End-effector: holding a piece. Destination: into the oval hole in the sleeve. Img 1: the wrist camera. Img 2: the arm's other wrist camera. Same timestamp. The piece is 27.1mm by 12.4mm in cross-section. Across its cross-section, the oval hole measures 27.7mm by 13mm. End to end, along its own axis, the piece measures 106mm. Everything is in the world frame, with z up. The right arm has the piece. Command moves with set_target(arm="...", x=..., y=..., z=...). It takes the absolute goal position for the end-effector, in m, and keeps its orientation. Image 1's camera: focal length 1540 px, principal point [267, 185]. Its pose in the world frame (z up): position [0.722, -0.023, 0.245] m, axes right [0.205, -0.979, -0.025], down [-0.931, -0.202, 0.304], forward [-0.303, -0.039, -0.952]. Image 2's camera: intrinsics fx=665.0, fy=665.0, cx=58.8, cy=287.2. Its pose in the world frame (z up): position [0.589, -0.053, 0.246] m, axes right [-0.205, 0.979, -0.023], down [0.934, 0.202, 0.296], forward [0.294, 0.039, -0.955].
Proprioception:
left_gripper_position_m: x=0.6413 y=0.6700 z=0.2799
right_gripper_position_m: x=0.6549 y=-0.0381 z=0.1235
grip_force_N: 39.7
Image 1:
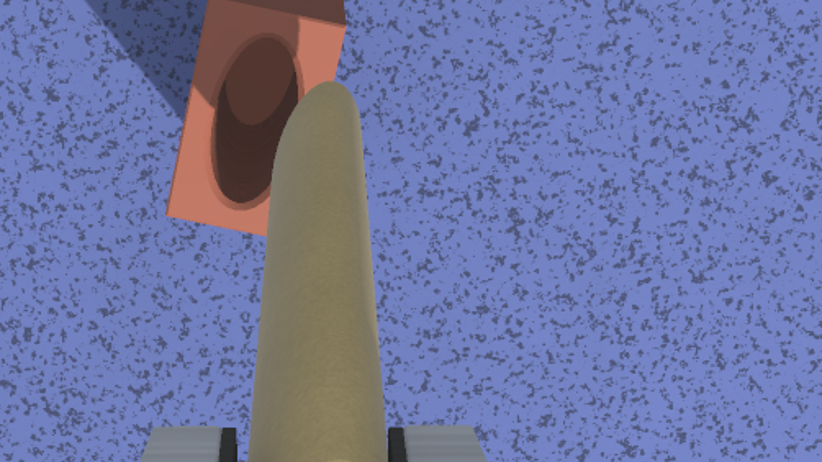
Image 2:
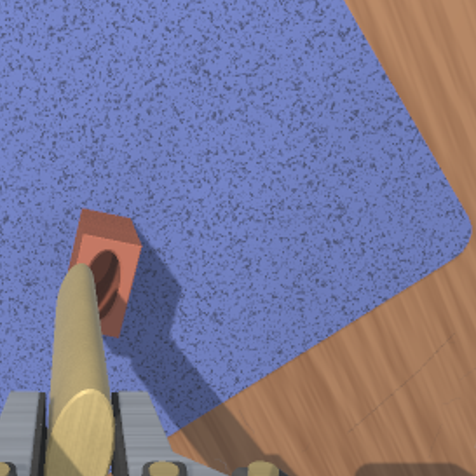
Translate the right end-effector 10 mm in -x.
set_target(arm="right", x=0.6449, y=-0.0381, z=0.1235)
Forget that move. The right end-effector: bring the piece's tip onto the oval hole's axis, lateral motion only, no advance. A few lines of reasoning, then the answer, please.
Now at x=0.6549 y=-0.0381 z=0.1235
Move by x=-0.0008 y=0.0098 z=0.0000
x: 0.6549 - 0.0008 = 0.6541
y: -0.0381 + 0.0098 = -0.0283
z: 0.1235 + 0.0000 = 0.1235
=> set_target(arm="right", x=0.6541, y=-0.0283, z=0.1235)
